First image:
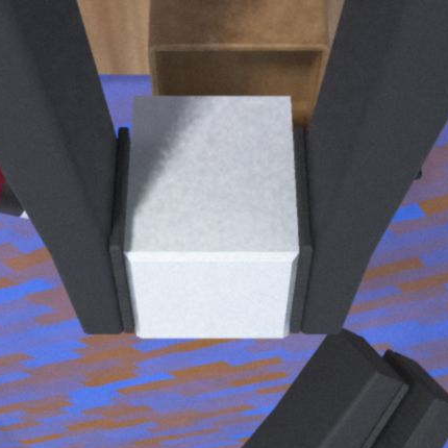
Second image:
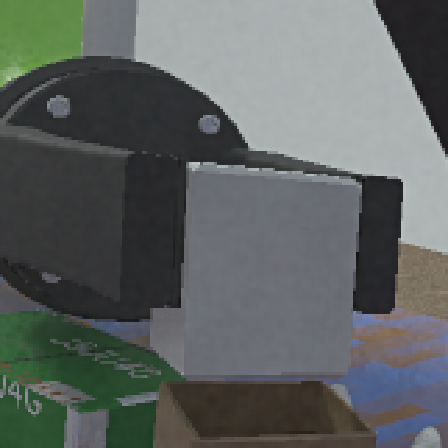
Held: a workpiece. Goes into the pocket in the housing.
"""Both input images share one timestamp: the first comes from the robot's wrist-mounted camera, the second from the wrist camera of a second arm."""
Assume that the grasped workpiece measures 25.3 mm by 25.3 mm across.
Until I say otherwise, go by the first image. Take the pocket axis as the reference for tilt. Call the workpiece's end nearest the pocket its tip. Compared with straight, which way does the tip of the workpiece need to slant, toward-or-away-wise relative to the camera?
Toward the camera
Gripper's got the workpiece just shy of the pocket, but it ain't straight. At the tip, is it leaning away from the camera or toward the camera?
Away
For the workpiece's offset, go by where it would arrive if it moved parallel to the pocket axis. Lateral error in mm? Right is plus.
-4 mm
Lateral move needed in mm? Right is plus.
4 mm
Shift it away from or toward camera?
Toward
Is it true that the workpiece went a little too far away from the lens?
Yes
